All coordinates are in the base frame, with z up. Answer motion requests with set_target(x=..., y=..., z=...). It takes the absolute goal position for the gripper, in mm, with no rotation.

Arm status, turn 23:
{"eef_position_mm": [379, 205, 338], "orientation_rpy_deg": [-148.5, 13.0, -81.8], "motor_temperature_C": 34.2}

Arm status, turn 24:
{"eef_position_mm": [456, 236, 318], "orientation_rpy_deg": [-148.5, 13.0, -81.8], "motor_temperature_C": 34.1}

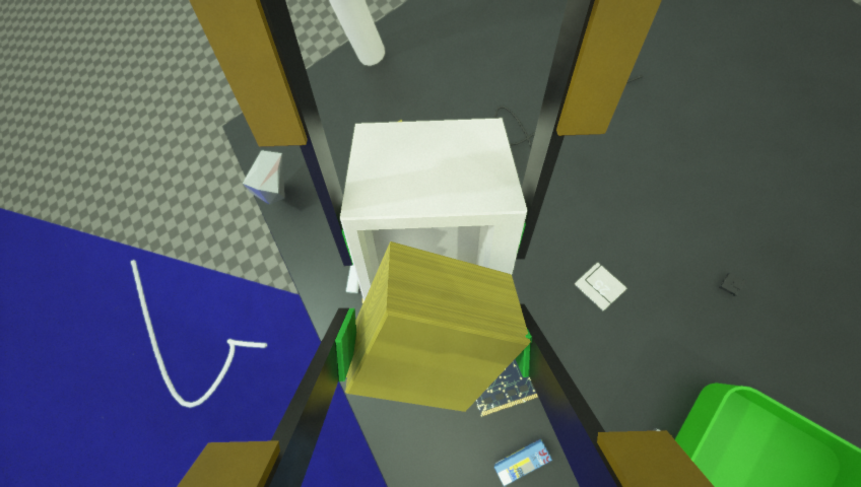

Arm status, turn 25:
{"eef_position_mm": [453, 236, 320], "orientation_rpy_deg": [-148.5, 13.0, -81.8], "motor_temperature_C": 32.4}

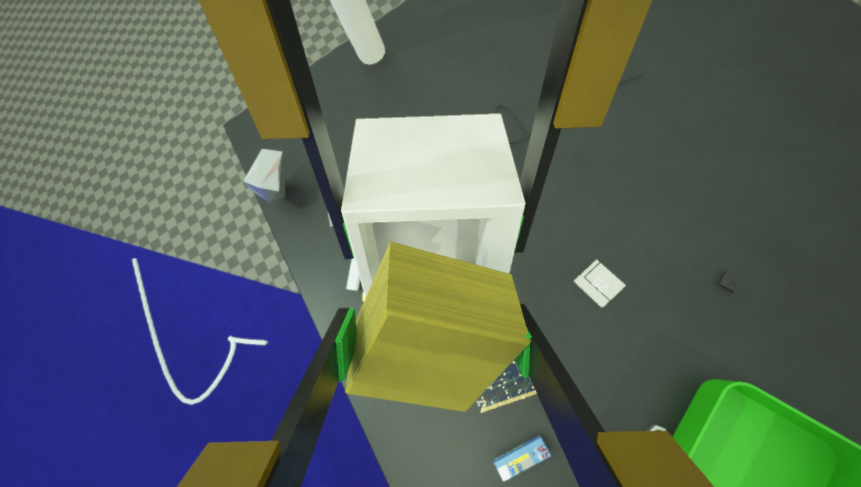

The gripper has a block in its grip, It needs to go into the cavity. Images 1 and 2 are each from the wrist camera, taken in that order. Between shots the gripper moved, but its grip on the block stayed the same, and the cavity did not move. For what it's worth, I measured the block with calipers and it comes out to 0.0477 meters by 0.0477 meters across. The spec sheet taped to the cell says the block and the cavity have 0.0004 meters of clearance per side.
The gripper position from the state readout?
[453, 236, 320]
